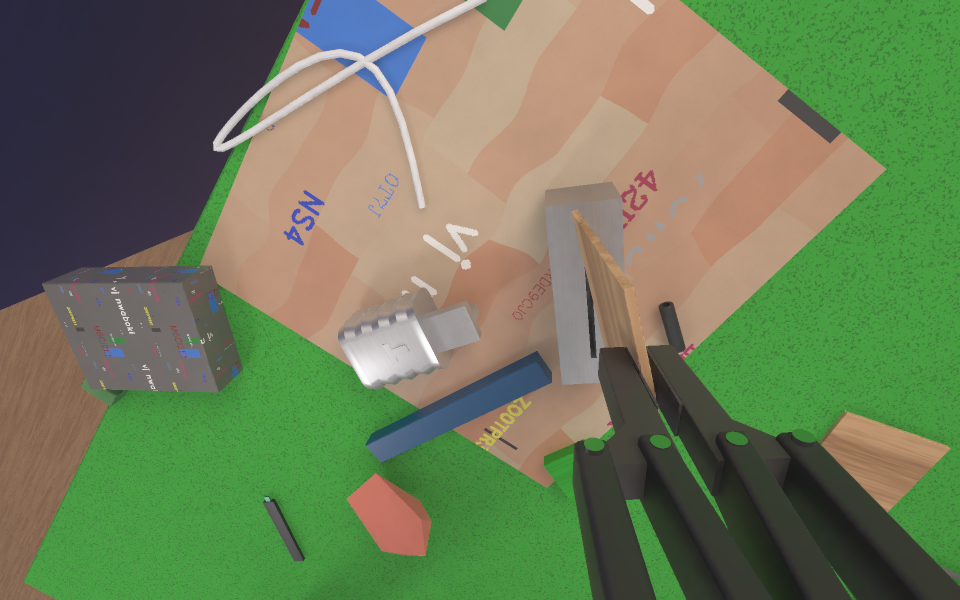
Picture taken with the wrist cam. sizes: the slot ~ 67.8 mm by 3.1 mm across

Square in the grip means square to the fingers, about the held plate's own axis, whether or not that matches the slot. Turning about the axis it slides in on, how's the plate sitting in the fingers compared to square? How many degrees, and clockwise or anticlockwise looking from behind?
15 degrees anticlockwise
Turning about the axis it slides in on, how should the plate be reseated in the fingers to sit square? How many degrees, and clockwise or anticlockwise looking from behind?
15 degrees clockwise
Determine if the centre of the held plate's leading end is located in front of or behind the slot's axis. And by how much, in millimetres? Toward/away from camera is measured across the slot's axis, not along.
in front, 20.9 mm
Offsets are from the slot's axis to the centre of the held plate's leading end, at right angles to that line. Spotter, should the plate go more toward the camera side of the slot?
No
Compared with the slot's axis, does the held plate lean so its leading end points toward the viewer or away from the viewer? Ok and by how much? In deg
toward, 2 deg
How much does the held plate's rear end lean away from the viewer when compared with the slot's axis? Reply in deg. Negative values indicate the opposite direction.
2
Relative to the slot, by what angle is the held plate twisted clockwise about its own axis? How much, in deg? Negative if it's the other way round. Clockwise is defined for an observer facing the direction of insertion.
-9
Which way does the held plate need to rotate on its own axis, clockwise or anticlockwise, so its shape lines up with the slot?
clockwise
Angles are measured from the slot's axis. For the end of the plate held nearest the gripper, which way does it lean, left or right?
right
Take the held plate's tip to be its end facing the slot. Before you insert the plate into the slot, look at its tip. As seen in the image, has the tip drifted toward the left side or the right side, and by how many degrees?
The left side, 7 degrees
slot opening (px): (590, 300)
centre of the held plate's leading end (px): (591, 280)
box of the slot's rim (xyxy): [582, 236, 596, 358]
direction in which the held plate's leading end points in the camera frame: [0.00, -0.42, 0.91]
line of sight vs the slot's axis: 25 deg
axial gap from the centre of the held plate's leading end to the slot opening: 24.8 mm
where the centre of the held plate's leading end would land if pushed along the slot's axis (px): (587, 262)
